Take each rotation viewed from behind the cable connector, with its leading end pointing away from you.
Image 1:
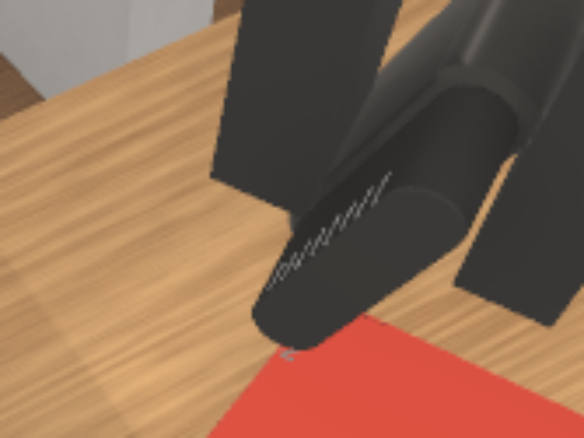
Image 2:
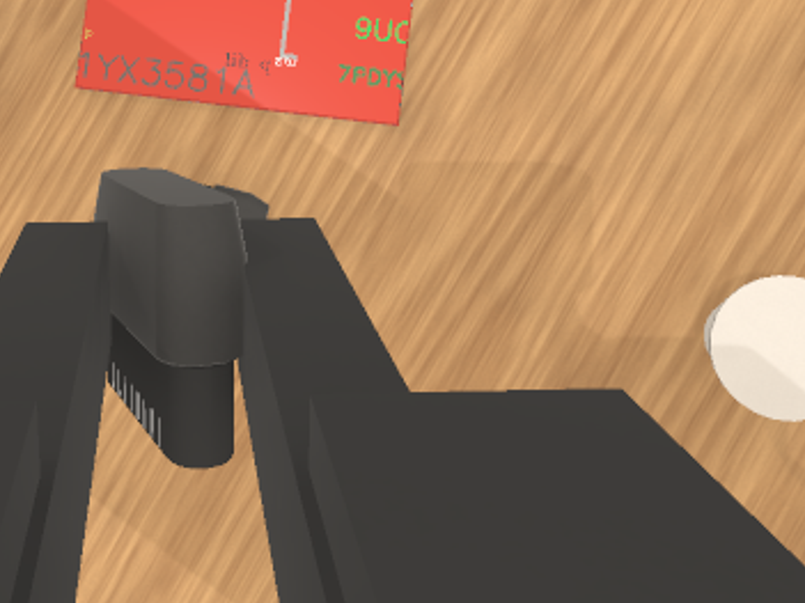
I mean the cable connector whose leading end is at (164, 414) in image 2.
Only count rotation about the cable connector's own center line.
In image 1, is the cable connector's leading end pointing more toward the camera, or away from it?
Toward
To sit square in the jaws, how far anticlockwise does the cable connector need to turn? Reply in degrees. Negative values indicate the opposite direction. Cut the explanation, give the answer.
-19
